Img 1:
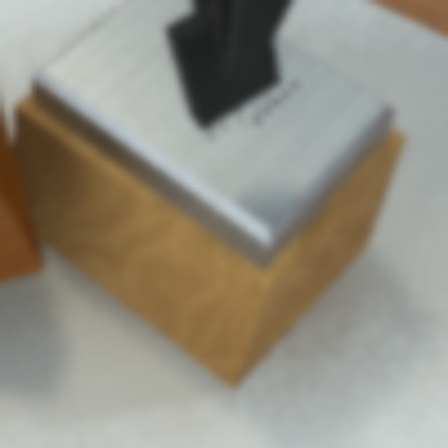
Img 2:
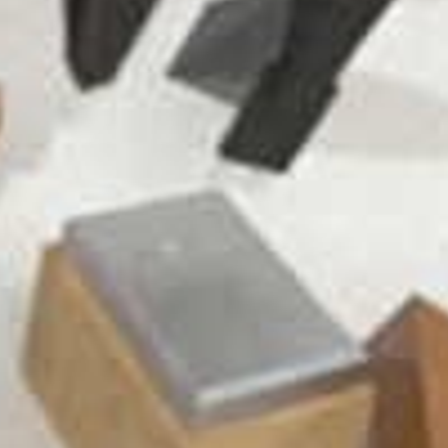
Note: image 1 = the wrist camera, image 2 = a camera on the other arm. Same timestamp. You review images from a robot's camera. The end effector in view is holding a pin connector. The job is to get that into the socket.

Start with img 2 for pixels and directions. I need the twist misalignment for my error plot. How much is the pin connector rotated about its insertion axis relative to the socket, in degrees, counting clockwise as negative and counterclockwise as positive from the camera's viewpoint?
-19°

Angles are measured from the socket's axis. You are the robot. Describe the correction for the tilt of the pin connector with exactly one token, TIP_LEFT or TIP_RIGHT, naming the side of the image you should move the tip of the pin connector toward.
TIP_RIGHT

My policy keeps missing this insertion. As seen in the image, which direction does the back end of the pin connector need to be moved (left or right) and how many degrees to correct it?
Left, 14 degrees

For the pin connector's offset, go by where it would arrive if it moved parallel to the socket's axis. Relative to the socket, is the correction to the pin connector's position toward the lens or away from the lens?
Toward the lens

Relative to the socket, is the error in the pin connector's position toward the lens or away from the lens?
Away from the lens

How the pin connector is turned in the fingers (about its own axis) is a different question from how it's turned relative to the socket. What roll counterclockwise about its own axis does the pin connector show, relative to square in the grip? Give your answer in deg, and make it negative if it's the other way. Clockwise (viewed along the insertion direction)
11
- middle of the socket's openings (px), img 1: [276, 102]
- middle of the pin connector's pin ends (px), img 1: [241, 123]
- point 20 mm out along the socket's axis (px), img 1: [293, 17]
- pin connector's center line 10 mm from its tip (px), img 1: [232, 84]
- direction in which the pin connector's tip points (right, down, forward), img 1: [0.14, 0.54, 0.83]
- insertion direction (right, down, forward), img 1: [-0.09, 0.61, 0.79]
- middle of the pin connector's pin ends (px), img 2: [235, 187]
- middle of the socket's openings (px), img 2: [166, 251]
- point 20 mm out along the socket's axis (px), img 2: [188, 164]
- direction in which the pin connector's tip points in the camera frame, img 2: [-0.37, 0.75, 0.54]
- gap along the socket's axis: 9.9 mm
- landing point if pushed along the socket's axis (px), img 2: [223, 229]
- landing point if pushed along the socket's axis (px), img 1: [235, 162]

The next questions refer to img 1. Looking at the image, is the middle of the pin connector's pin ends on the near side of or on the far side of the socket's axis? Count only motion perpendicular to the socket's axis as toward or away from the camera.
near side

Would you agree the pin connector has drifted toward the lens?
Yes
